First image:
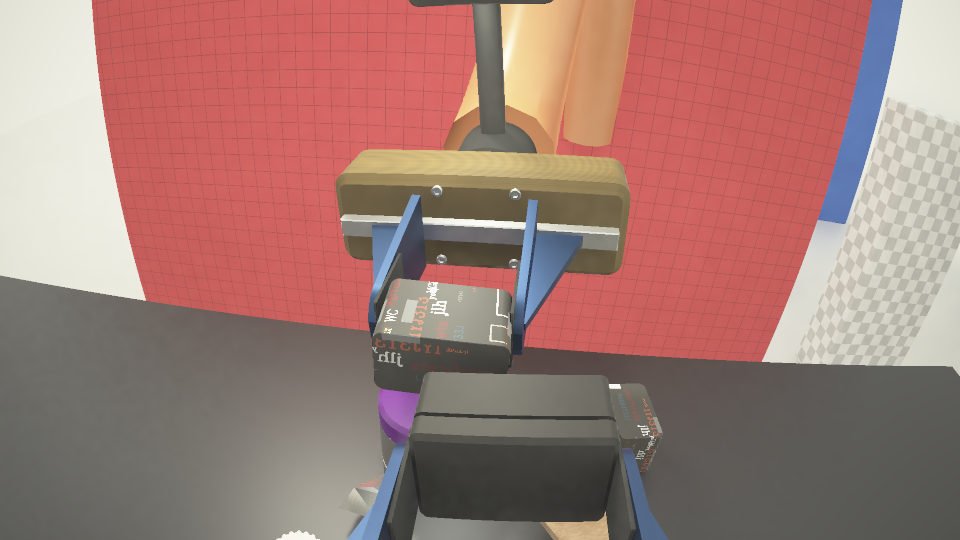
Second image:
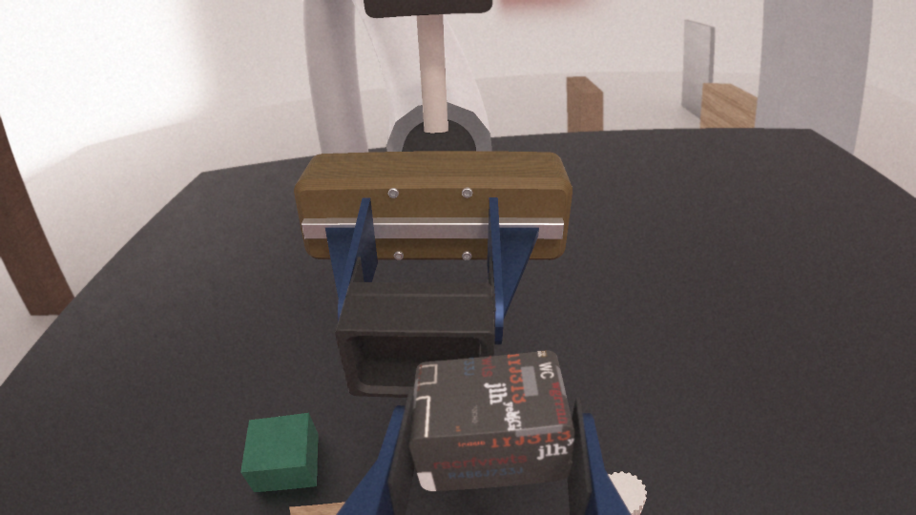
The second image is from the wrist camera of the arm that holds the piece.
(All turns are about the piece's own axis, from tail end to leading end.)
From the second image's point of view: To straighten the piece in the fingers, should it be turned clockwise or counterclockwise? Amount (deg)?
6 degrees clockwise
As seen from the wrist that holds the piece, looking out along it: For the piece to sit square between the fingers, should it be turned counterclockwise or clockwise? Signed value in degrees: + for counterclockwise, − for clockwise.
-6
